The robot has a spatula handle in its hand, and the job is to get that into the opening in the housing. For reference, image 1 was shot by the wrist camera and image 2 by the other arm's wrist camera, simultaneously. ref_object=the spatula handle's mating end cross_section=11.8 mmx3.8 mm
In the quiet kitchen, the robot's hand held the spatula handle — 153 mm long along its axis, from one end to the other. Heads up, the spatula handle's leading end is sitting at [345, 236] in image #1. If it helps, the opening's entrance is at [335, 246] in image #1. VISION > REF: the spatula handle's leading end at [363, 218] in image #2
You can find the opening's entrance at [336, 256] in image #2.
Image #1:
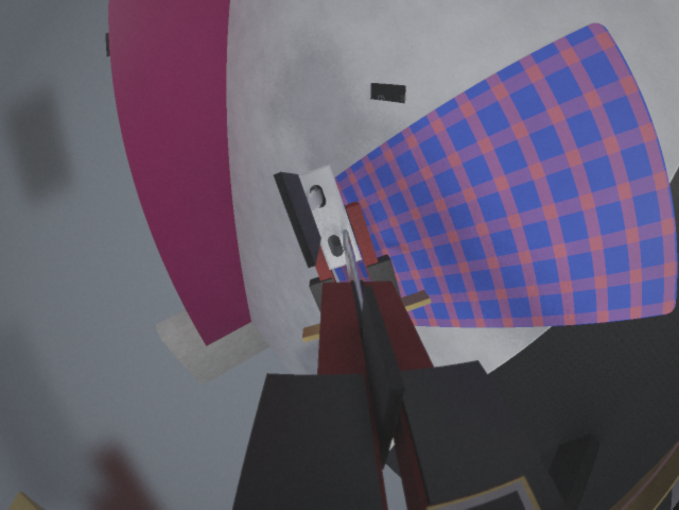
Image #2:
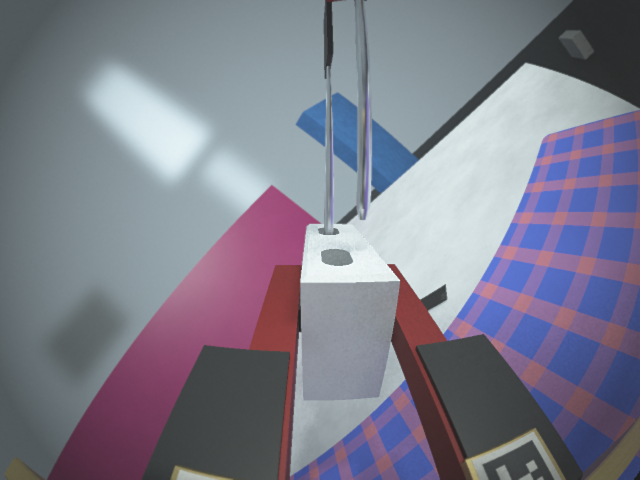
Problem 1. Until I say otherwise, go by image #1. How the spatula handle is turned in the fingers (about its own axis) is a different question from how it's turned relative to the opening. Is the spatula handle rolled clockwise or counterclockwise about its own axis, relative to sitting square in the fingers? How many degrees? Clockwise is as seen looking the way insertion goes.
0°

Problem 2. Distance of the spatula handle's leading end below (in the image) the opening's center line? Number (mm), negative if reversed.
-9.9
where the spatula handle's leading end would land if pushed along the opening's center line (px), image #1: [344, 233]
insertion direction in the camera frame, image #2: [0.00, 0.98, 0.22]
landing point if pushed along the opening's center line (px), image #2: [361, 250]
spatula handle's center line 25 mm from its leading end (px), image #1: [347, 246]
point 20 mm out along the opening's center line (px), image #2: [337, 192]
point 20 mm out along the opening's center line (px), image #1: [335, 253]

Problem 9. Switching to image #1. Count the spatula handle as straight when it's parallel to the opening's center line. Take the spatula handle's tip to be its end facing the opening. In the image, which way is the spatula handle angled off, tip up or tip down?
Tip up

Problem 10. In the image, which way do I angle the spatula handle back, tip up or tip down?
Tip down
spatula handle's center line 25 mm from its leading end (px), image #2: [365, 143]

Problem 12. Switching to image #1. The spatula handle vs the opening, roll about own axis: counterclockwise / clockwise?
clockwise

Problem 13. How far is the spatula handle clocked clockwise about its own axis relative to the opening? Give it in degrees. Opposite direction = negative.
18

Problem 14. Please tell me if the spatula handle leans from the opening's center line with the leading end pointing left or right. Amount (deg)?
left, 1°

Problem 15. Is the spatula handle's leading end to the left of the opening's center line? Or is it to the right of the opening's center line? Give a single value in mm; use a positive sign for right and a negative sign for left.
6.7

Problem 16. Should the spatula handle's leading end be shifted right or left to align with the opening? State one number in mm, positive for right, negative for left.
-6.7

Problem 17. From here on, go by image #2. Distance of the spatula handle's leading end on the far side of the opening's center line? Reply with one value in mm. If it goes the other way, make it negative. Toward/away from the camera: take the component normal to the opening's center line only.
8.6

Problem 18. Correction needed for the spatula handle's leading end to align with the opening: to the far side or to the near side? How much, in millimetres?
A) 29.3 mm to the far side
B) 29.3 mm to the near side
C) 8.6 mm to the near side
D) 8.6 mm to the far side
C
